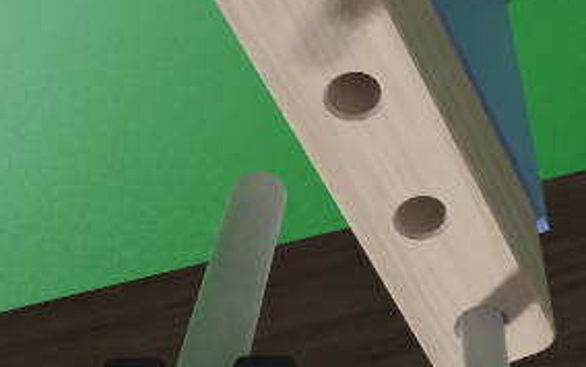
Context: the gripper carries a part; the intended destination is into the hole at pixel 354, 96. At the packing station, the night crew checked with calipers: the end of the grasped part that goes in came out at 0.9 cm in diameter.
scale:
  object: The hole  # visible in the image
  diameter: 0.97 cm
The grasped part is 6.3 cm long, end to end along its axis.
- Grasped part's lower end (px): x=259, y=191
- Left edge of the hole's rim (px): x=326, y=95
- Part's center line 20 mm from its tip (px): x=232, y=290
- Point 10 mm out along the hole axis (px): x=353, y=136
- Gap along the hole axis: 1.95 cm
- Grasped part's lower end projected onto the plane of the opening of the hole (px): x=269, y=107

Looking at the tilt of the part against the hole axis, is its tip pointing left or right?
Right

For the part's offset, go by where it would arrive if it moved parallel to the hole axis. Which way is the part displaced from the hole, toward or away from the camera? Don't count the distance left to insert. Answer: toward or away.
away

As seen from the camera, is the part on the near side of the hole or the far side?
far

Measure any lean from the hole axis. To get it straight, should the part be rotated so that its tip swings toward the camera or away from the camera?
Toward the camera

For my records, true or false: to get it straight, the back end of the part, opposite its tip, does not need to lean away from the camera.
False
